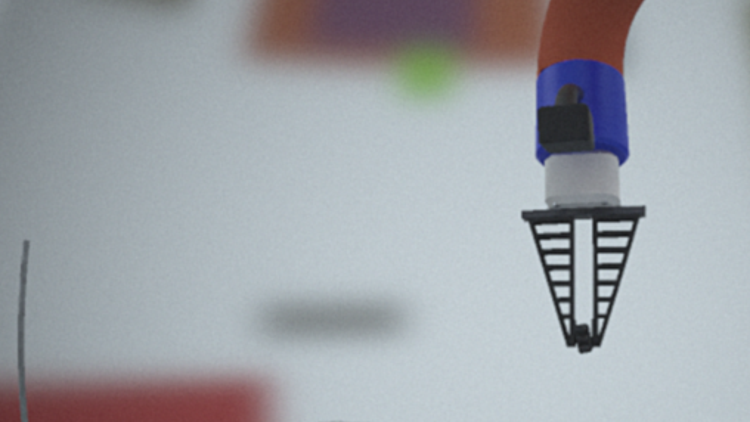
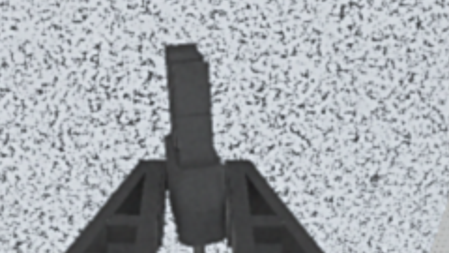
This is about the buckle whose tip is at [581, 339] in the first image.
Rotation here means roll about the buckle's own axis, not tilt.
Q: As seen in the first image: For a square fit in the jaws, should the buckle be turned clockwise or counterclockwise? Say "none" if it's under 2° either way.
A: clockwise
